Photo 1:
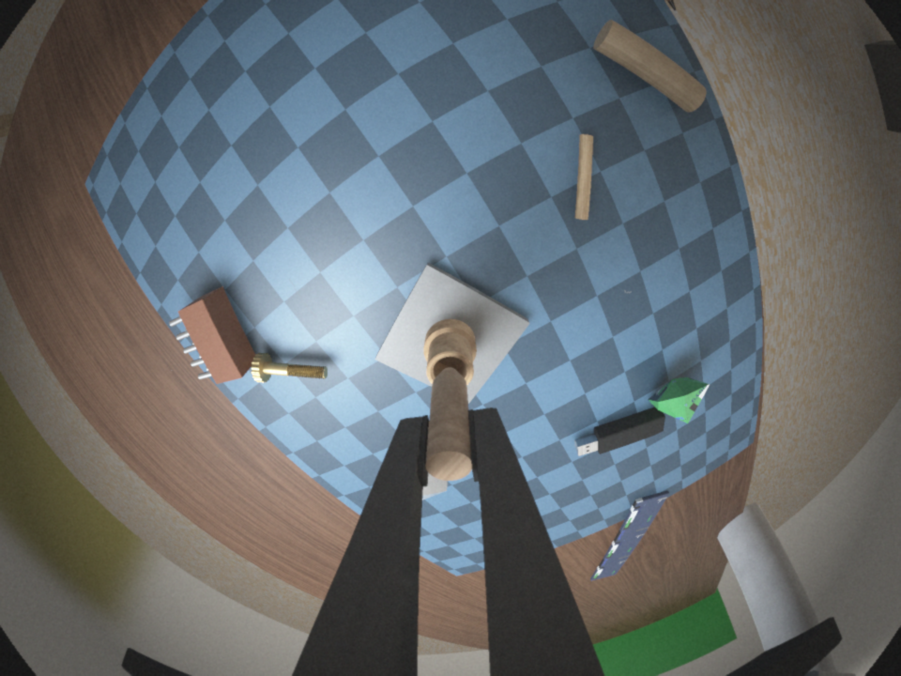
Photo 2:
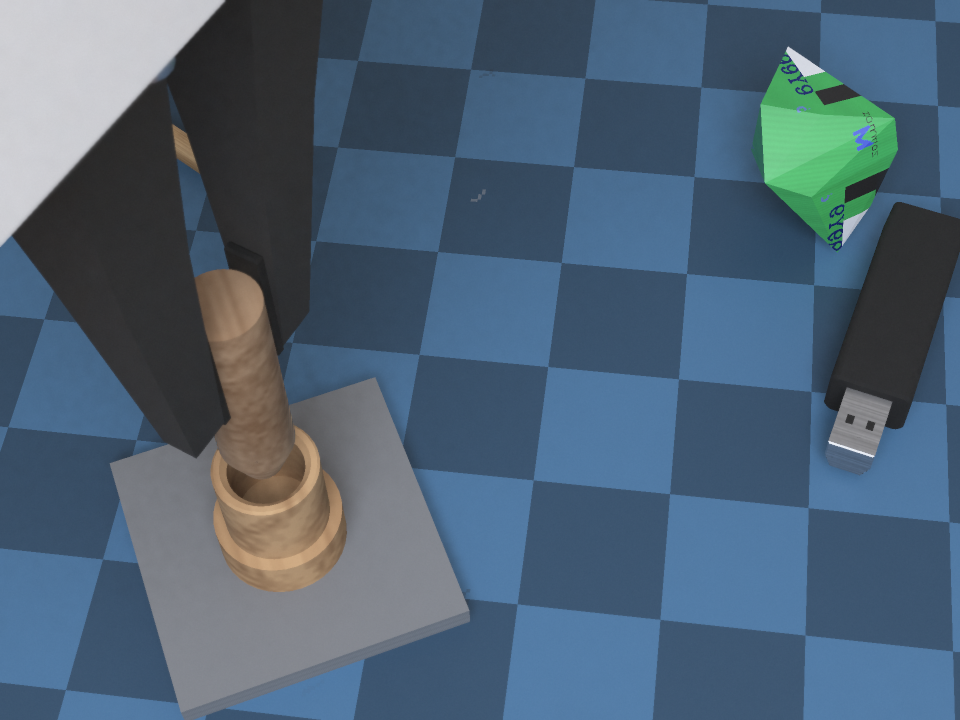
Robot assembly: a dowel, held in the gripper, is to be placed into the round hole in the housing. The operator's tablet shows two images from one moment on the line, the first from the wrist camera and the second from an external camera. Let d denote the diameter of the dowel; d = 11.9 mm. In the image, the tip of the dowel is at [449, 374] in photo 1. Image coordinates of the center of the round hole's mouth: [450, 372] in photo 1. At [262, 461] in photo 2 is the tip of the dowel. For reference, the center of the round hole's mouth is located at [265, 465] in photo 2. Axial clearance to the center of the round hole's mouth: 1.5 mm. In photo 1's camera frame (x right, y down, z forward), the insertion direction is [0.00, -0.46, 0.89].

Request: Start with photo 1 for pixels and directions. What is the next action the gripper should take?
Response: It's lined up and straight, so push it straight in.
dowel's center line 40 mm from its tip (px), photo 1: [449, 460]
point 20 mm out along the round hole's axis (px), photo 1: [450, 408]
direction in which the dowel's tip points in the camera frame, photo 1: [0.00, -0.46, 0.89]
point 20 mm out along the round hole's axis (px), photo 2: [246, 397]
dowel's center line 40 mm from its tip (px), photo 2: [222, 313]
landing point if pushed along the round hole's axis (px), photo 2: [264, 466]
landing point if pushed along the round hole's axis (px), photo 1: [449, 372]

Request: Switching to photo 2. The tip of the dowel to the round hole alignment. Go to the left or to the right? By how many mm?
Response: right, 0.1 mm
